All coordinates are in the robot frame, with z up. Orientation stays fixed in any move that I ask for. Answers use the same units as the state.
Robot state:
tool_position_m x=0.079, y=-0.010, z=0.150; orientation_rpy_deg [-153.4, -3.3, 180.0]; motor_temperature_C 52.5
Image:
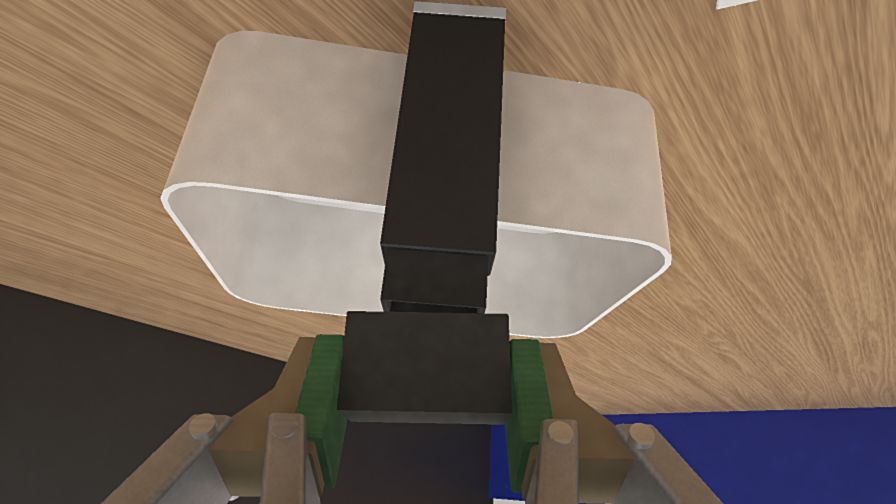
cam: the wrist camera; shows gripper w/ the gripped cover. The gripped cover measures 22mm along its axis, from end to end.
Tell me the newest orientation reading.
[-153.4, -3.3, 180.0]
